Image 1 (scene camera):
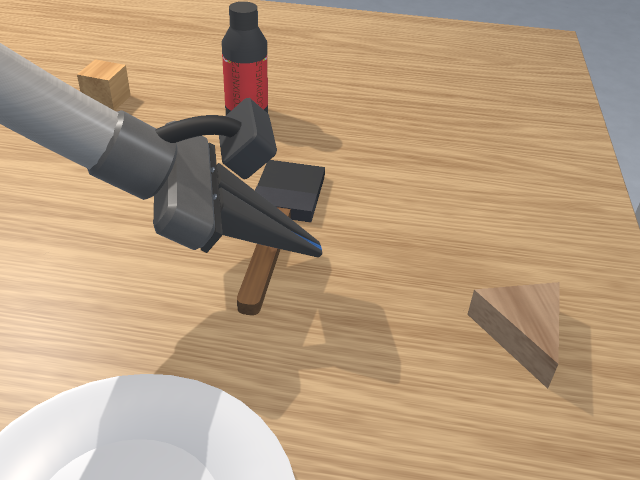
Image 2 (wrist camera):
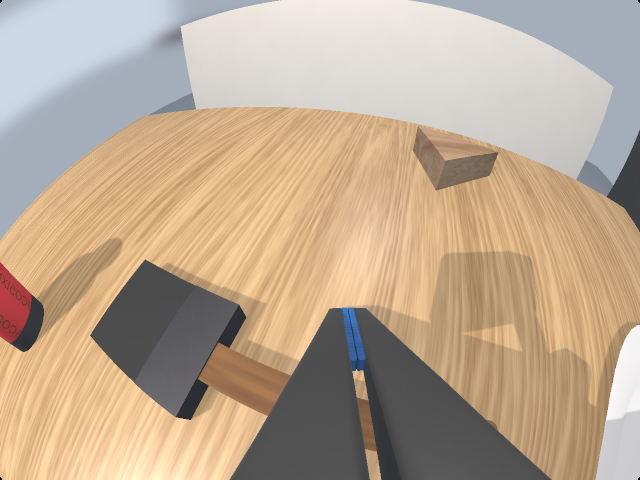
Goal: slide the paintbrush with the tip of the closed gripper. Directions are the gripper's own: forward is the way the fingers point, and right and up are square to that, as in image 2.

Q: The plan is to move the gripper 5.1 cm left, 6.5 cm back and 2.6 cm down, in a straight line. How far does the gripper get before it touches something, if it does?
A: All the way

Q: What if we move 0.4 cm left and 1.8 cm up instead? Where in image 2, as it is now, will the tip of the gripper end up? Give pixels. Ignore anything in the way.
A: (339, 273)
